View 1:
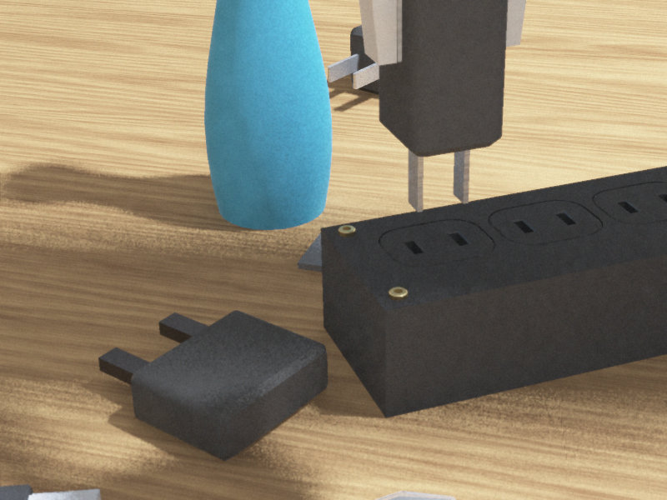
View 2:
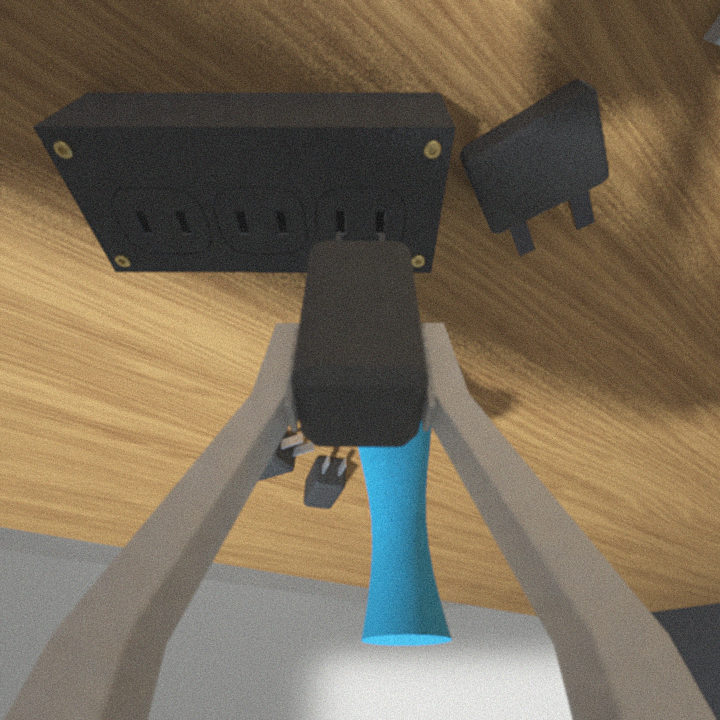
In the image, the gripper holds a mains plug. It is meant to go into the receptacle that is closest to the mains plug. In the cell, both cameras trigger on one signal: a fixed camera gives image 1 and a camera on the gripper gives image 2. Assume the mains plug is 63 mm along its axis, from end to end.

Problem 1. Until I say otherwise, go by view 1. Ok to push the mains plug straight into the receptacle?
Yes. It's lined up and straight, so guide it straight in.

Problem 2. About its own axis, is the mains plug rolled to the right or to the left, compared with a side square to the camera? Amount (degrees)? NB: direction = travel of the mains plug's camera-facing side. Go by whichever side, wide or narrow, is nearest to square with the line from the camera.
24 degrees right
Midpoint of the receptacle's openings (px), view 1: (436, 242)
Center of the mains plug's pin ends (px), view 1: (438, 203)
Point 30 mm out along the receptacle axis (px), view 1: (438, 136)
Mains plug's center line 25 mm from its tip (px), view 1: (439, 113)
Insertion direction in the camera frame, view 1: [0.02, 0.88, 0.47]
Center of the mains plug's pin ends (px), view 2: (360, 241)
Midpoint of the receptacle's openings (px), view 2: (360, 223)
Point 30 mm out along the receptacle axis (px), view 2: (360, 280)
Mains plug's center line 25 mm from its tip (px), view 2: (360, 293)
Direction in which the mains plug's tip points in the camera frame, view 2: [0.00, -0.75, 0.66]
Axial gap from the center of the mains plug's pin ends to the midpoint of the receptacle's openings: 11.4 mm
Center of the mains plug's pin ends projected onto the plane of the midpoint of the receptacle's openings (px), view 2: (360, 221)
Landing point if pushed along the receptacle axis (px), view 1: (437, 243)
